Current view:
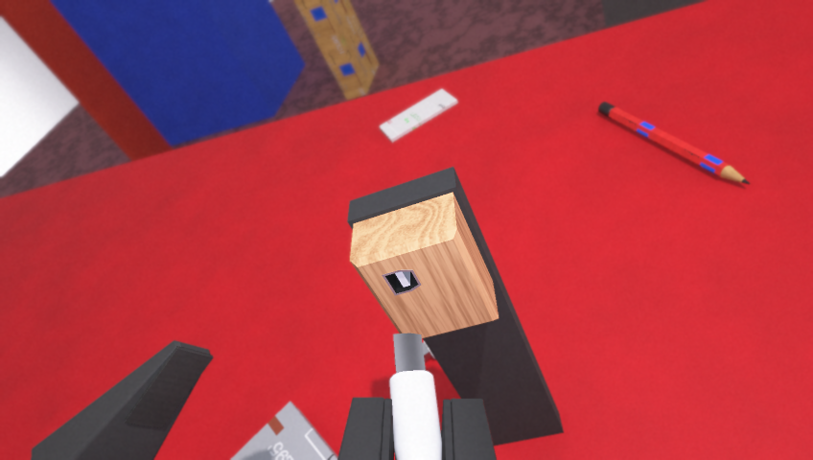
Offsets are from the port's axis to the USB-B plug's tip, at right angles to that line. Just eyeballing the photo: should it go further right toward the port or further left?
It should go further left.
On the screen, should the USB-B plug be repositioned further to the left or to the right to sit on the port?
It should be repositioned further to the left.
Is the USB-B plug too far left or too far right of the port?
right
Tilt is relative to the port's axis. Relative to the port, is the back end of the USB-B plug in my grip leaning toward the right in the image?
Yes
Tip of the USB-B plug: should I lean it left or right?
Right.
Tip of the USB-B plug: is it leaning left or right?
Left.
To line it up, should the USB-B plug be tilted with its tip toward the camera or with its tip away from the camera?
Tilt it 4° with its tip away from the camera.
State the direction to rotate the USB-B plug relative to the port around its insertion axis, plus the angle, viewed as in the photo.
counterclockwise, 22°
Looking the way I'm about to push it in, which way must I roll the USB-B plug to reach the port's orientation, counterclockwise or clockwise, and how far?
Counterclockwise, 22°.
